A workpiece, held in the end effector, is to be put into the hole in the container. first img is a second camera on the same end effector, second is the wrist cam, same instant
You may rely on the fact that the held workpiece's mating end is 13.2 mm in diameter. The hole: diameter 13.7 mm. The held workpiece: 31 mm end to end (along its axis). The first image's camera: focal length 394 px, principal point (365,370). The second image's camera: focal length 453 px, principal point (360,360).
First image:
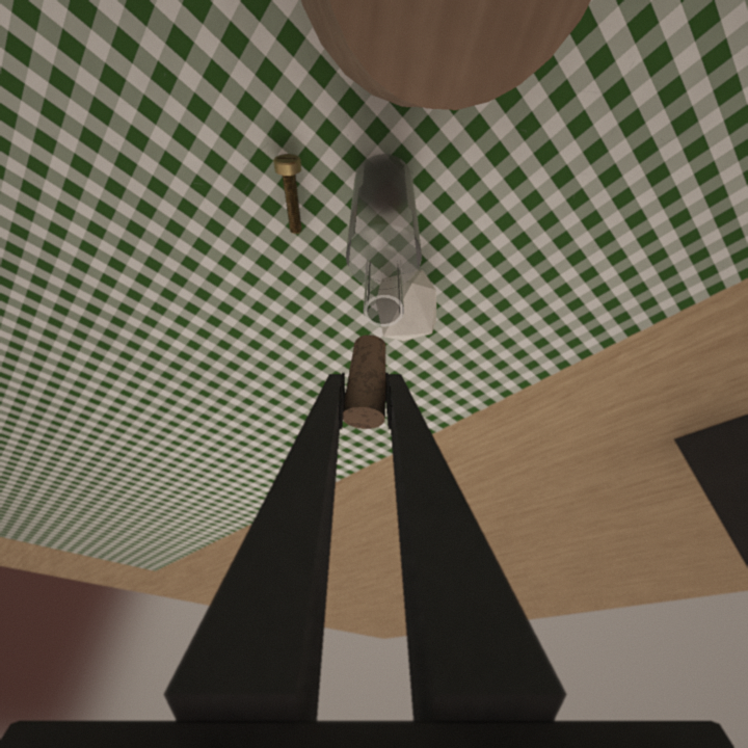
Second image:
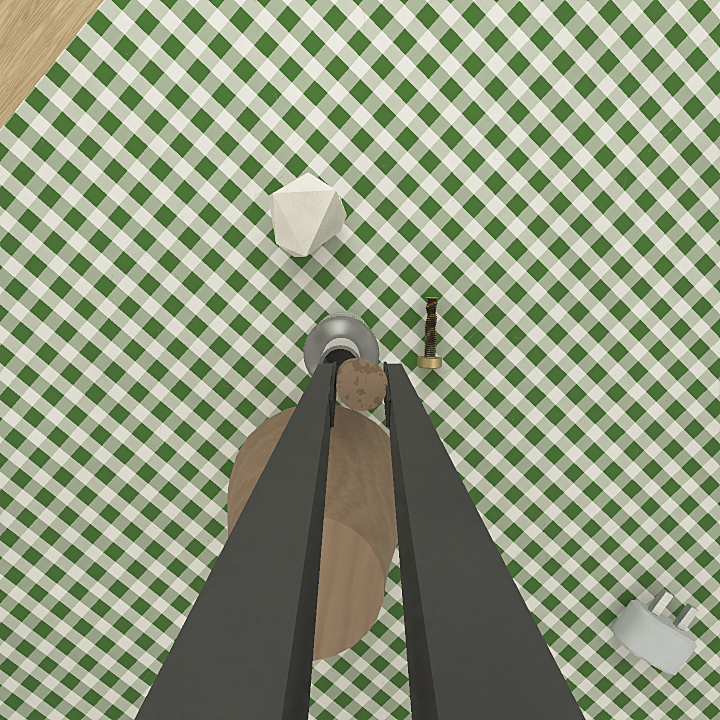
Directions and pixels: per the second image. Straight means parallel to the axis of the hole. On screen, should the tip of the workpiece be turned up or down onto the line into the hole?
up
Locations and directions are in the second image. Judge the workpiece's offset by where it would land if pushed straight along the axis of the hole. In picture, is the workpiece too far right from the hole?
Yes
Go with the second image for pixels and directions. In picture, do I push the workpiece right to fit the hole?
No
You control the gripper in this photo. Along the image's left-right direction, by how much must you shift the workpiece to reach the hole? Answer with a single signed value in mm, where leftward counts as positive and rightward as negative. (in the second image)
+5 mm
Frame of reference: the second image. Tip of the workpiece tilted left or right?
Left
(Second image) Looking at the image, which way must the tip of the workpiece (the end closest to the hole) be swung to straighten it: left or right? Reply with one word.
right
